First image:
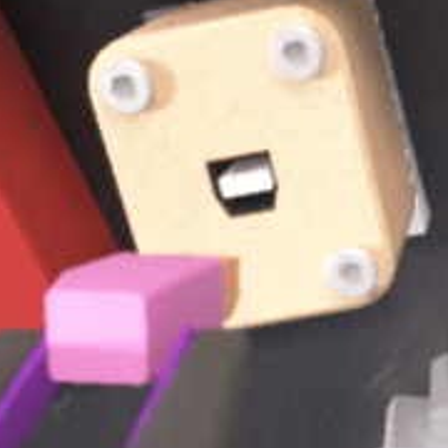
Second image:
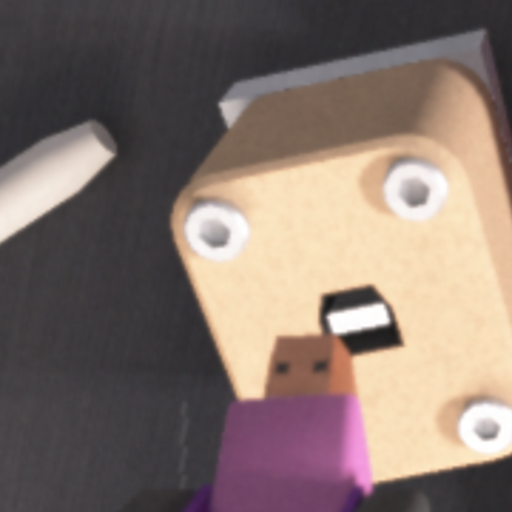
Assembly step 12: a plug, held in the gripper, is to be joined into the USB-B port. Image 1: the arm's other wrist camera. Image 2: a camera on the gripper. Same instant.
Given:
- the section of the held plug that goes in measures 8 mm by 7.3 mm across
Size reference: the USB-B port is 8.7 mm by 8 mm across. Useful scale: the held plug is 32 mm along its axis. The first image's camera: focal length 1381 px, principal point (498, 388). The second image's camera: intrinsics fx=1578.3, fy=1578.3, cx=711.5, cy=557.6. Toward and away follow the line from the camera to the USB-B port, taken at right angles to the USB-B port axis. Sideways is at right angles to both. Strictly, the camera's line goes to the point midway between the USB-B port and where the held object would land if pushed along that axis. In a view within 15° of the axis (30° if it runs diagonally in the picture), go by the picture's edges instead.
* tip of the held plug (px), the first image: (207, 286)
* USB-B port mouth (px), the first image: (244, 185)
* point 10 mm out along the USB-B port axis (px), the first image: (227, 206)
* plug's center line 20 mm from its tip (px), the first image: (143, 315)
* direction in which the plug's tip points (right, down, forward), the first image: [0.12, -0.22, 0.97]
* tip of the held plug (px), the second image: (311, 364)
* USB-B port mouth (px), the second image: (357, 321)
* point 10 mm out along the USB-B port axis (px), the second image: (343, 358)
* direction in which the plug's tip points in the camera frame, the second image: [-0.12, -0.67, 0.74]
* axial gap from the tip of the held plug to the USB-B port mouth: 23.7 mm
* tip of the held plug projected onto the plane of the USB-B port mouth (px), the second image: (350, 274)
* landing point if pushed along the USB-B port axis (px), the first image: (248, 227)

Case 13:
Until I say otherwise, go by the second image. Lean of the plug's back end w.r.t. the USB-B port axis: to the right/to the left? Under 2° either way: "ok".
right

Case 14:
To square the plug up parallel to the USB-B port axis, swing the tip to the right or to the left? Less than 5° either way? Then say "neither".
right

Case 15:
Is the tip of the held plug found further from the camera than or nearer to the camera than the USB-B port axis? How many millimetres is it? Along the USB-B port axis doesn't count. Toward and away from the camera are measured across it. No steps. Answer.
nearer, 5.0 mm

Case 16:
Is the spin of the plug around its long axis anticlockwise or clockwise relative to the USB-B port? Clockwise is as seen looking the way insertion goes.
clockwise

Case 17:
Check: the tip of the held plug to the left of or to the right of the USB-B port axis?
left

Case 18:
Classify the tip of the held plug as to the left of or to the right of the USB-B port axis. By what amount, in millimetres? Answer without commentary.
left, 2.7 mm

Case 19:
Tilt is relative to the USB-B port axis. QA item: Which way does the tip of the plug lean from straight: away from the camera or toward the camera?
The tip leans 7° toward the camera.
